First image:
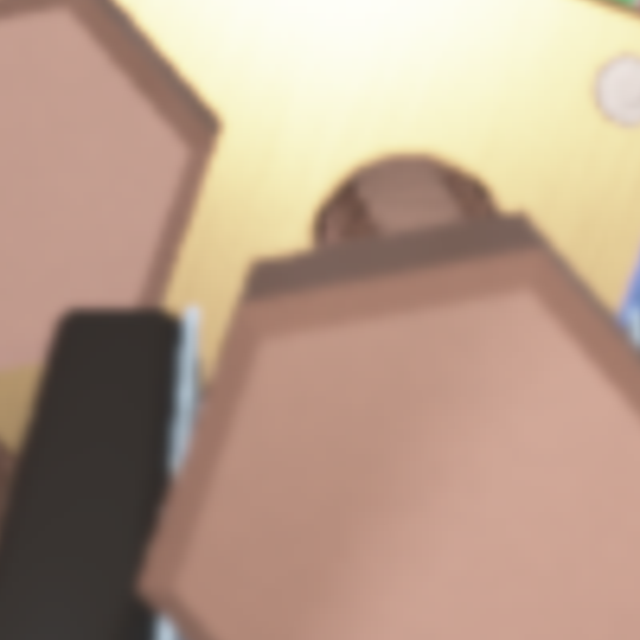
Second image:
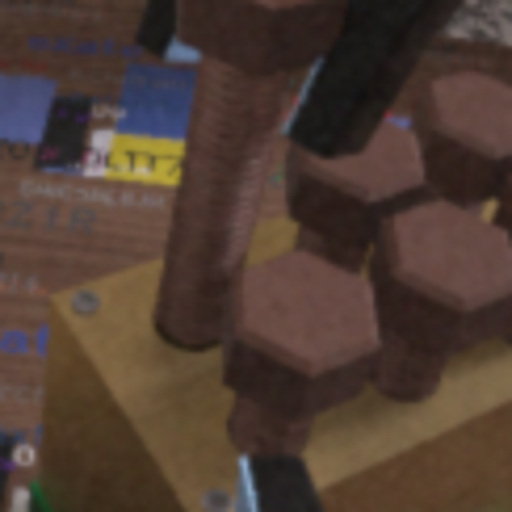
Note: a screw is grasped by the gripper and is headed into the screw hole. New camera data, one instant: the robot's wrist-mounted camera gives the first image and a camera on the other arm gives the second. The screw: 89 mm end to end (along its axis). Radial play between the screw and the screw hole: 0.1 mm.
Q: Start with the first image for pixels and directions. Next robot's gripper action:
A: It's lined up and straight, so guide it straight in.
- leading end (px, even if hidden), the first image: (408, 248)
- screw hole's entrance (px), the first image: (408, 245)
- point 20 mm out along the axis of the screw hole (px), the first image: (415, 286)
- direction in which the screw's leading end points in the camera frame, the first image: [0.01, -0.08, 1.00]
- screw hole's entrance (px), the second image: (191, 321)
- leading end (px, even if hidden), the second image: (192, 316)
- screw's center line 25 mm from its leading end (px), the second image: (210, 231)
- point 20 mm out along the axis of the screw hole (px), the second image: (204, 254)
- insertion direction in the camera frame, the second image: [-0.05, 0.63, 0.78]
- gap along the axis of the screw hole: 1.5 mm
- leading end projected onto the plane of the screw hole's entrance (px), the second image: (191, 321)
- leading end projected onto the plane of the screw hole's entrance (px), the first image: (408, 245)
